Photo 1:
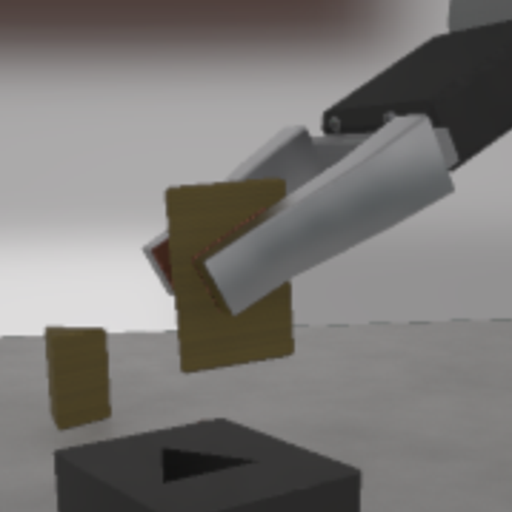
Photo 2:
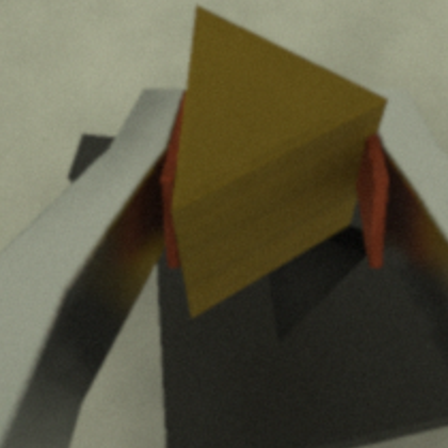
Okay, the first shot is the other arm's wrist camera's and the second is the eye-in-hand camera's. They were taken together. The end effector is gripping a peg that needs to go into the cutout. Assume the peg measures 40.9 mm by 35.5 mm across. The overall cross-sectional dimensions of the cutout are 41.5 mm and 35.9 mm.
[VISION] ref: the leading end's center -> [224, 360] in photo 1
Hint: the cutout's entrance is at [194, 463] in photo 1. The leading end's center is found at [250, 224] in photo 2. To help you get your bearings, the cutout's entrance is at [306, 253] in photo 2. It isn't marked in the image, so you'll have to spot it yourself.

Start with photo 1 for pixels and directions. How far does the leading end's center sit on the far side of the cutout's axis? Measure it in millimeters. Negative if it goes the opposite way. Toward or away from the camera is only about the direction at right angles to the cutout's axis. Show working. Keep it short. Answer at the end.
Photo 1: leading end at [224, 360], cutout at [194, 463]
Photo 2: leading end at [250, 224], cutout at [306, 253]
Let g be the gap along the axis, d the offset away from photo 1's camera, and s the offset to the right in photo 1
s ≈ 10.8 mm
In photo 1 it looks 34.6 mm out along the axis: 0.95 g + 0.32 d - 0.01 s = 34.6
In photo 2 it looks -13.9 mm across the axis (right is positive): 0.96 d - 0.27 s = -13.9
Solving: g = 40.4 mm, d = -11.4 mm
Answer: -11.4
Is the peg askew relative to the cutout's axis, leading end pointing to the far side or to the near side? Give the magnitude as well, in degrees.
near side, 1°
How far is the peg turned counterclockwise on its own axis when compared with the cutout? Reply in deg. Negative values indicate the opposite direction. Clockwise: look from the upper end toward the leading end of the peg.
-10
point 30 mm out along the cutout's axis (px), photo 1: [193, 383]
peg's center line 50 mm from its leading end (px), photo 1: [212, 206]
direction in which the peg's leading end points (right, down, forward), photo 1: [0.08, 0.94, 0.32]
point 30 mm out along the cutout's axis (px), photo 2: [310, 216]
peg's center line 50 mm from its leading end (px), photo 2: [253, 114]
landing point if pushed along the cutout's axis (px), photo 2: [254, 273]
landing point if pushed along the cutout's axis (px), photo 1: [225, 473]
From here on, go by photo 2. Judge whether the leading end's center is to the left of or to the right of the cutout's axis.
left
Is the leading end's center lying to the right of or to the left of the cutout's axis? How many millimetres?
left, 14.8 mm
